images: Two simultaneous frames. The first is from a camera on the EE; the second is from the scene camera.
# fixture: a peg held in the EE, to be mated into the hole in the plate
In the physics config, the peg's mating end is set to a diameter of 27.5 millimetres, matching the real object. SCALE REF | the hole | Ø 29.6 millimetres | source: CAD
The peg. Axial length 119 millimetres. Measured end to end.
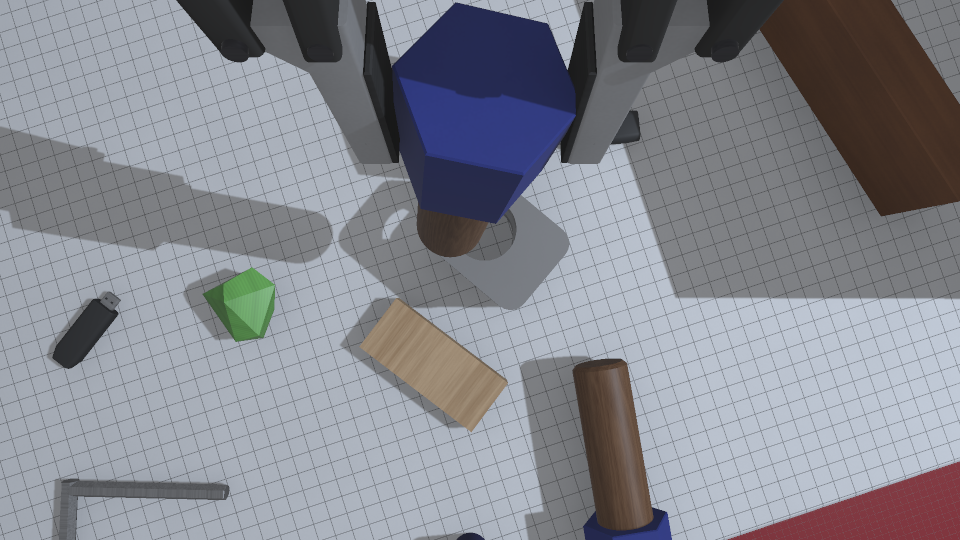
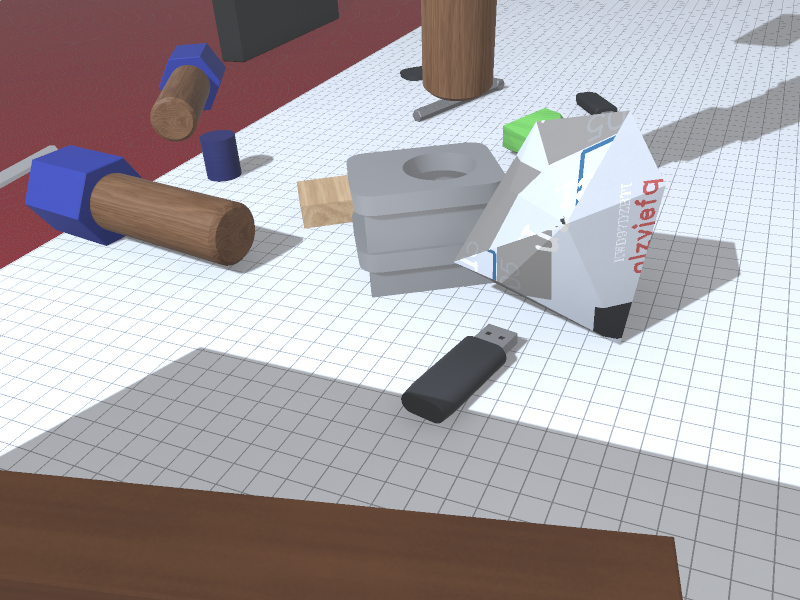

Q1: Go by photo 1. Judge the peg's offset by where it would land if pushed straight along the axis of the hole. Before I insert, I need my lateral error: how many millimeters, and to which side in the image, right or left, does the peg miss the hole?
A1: 14.7 mm, left

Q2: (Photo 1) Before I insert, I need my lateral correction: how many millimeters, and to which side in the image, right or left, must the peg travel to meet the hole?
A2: 14.7 mm, right

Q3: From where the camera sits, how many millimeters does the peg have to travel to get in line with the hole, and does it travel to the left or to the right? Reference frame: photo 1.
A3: 14.7 mm, to the right

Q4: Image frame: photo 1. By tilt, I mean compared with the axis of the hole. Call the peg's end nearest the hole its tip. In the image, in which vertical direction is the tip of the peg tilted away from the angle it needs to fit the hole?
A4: Down

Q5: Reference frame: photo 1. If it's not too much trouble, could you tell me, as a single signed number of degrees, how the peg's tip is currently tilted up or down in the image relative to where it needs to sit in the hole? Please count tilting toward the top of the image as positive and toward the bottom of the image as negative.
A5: -8°

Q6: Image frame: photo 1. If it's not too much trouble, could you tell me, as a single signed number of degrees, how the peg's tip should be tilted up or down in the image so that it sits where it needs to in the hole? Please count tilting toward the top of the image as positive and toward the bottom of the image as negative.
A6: +8°

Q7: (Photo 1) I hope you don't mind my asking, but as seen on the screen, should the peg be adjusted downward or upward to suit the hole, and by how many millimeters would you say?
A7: Upward, 1.8 mm

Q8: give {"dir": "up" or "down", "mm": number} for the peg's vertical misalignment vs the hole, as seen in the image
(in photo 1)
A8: {"dir": "down", "mm": 1.8}

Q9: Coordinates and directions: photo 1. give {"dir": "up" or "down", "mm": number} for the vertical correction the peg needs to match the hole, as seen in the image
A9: {"dir": "up", "mm": 1.8}

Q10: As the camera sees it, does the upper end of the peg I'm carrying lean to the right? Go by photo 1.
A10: Yes

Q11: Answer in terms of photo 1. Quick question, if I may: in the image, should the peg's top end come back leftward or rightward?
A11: It should come back 7° leftward.

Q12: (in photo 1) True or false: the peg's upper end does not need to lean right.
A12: true
